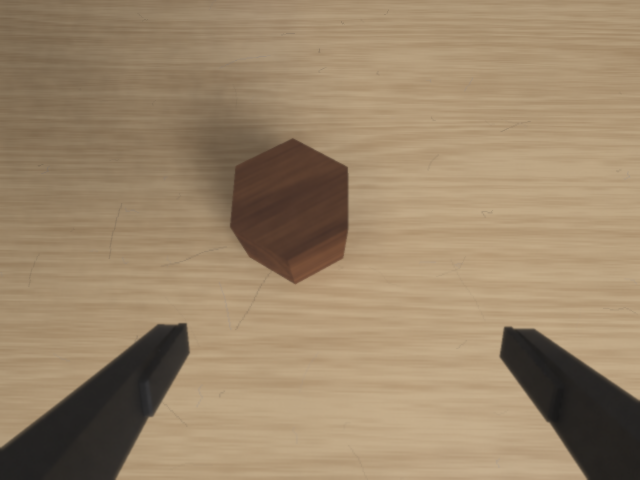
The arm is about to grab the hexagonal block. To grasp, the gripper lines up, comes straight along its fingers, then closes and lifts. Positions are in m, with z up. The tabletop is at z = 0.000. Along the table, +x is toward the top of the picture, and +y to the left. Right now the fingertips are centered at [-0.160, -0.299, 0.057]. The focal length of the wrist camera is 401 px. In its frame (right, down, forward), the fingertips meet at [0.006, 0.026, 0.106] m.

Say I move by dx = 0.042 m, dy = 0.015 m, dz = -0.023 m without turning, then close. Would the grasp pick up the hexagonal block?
Yes.

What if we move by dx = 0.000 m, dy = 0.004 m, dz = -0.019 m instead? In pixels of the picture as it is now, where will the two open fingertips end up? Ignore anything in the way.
[196, 342] and [462, 345]

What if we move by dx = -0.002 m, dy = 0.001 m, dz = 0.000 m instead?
[183, 343] and [496, 347]

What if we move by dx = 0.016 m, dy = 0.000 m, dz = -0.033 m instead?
[222, 298] and [455, 300]
